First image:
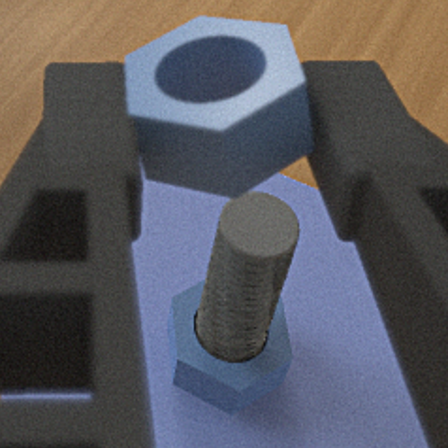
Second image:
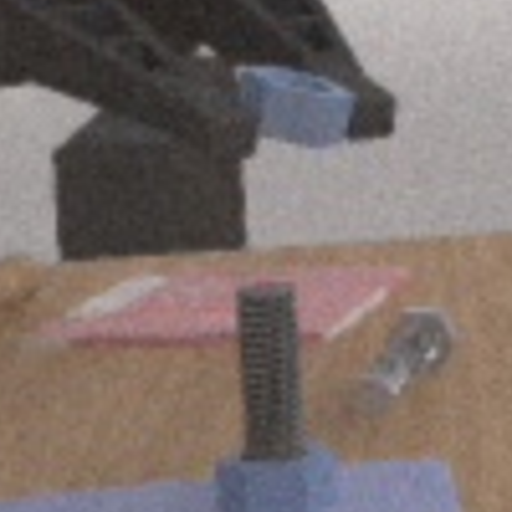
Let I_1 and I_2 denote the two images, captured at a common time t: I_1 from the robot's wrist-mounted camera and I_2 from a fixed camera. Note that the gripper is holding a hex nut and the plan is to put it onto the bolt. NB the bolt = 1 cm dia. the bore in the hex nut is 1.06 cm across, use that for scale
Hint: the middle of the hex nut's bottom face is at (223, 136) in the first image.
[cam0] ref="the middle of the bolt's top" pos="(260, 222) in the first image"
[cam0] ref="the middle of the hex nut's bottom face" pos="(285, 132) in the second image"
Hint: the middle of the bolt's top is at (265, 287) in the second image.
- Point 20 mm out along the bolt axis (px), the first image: (289, 117)
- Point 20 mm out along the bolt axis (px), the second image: (257, 161)
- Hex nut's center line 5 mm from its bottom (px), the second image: (293, 102)
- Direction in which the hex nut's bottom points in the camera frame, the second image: [-0.28, 0.96, 0.04]
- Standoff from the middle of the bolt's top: 23.1 mm
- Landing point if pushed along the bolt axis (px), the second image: (293, 274)
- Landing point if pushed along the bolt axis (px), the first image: (198, 259)
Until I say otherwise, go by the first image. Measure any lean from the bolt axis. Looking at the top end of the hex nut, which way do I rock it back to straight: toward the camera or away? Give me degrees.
Toward the camera, 8°
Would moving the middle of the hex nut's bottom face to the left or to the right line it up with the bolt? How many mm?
Right, 6.0 mm
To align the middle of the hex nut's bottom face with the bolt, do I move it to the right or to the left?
Right
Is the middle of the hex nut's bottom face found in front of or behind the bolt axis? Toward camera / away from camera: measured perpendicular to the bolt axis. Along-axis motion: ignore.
In front
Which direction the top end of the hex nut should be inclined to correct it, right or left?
It should be inclined to the right.
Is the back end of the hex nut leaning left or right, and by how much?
Left, 17°
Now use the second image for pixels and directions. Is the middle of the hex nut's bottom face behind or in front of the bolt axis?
Behind
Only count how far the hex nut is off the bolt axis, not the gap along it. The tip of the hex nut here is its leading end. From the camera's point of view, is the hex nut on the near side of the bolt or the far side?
The far side.
